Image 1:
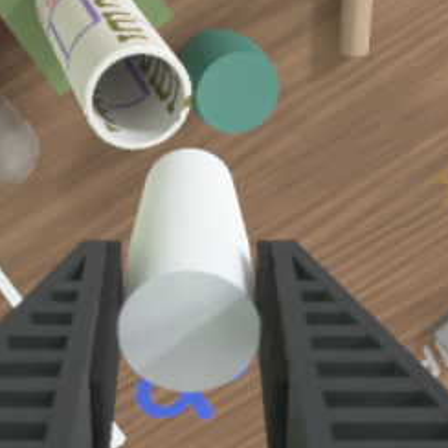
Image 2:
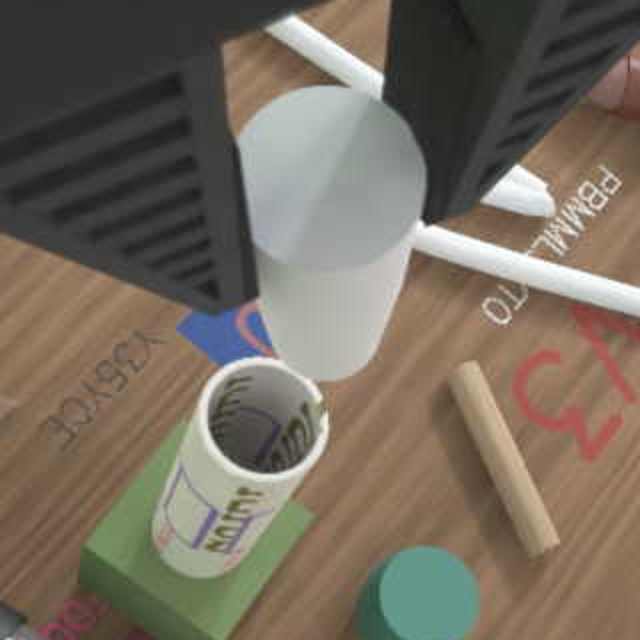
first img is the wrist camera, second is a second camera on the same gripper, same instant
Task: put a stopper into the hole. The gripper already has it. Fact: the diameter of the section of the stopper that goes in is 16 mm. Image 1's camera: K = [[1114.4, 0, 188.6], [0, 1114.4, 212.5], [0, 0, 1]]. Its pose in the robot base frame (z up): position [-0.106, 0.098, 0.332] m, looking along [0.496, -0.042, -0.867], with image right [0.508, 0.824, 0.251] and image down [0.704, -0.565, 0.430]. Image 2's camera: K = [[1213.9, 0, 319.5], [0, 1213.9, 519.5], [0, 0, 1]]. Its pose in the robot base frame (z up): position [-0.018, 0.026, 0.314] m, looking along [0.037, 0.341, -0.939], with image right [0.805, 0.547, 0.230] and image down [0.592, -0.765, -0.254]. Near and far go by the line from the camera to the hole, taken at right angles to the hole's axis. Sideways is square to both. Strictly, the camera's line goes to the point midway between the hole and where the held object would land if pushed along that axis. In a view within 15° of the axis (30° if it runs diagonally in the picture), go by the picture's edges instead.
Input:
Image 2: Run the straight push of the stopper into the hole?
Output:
Not yet. Tilt the stopper's back end 9 degrees right and 11 degrees away from the camera, pivoting on its tip. Shift the stopper 1.0 mm left and 0.9 mm away from the camera. Then push it straight in.
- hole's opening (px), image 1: [138, 99]
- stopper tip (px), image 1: [189, 188]
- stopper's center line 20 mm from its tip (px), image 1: [189, 251]
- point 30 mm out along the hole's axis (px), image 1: [179, 165]
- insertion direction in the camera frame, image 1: [-0.25, -0.43, 0.87]
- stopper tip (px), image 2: [325, 327]
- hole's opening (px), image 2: [264, 418]
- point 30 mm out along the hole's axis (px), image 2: [309, 337]
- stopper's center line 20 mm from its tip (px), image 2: [325, 265]
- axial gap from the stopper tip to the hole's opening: 35.9 mm
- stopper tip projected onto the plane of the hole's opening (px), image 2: [267, 426]
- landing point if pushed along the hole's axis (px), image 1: [138, 106]
